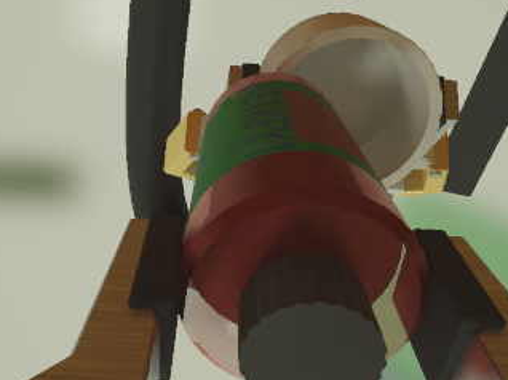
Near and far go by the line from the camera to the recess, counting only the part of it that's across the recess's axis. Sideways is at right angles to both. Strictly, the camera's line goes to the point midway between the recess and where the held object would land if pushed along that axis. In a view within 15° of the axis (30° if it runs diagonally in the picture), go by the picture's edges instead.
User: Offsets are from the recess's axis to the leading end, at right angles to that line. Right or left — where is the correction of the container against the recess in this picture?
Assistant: Right
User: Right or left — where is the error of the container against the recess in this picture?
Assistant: Left
